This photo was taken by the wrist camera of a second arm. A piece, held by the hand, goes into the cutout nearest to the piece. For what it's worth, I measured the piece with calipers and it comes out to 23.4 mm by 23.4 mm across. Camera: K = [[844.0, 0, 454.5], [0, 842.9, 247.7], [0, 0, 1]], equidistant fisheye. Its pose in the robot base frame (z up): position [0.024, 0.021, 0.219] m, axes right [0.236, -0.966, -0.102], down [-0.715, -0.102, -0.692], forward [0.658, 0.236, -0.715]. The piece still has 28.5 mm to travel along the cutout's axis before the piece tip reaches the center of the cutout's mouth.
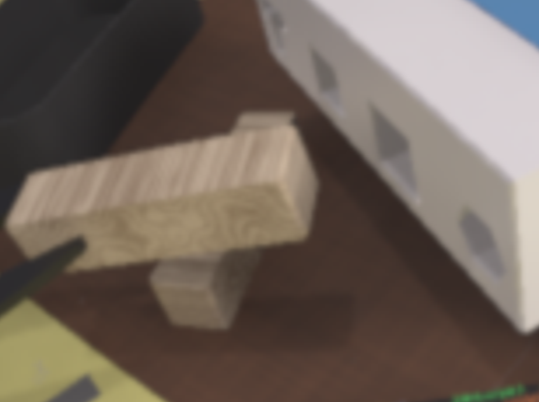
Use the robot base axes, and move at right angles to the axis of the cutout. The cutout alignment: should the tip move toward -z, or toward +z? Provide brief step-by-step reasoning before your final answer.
Move toward the bottom of the picture ≈ 3.7 mm, along [-0.45, -0.46, -0.77]
Move further from the camera ≈ 0.1 mm, along [0.54, 0.54, -0.64]
z: 3.7 × -0.77 + 0.1 × -0.64 = -2.9 mm
So: -z

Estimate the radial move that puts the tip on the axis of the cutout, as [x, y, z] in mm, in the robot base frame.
[-1.6, -1.6, -2.9]

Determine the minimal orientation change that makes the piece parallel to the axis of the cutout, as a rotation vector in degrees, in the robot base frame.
[4, 4, 33]

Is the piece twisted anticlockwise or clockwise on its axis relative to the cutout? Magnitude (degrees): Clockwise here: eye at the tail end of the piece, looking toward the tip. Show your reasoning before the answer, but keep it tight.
Across its tip, its midline runs from (289, 154) to (313, 206)
Matched to the cutout, that would run from (289, 154) to (313, 206)
So it's rolled about 0°
So: 0°

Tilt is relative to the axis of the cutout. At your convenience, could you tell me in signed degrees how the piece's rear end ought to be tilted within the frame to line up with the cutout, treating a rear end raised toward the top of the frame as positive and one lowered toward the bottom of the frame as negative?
-16°

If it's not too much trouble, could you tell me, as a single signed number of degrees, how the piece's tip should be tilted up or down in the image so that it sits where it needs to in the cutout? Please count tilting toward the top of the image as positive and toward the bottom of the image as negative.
+16°

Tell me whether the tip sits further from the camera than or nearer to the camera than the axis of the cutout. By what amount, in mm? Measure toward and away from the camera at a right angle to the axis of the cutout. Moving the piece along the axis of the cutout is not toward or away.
Hard to tell from this view: probably between 3.0 mm nearer and 13.0 mm further. A closer look or another angle would help.

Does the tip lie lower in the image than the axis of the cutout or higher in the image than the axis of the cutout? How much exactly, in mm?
higher, 3.7 mm

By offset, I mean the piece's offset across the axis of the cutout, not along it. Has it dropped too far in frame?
No

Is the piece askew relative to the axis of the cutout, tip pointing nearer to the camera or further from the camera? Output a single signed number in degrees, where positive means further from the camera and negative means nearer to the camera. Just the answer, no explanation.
-30

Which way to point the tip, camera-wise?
Away from the camera.
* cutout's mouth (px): (393, 152)
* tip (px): (301, 181)
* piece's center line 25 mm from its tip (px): (222, 193)
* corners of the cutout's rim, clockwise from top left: (367, 98), (408, 139), (420, 206), (380, 163)
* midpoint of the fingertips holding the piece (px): (86, 206)
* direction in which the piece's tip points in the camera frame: [0.98, -0.12, -0.16]
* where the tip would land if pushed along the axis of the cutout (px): (388, 140)
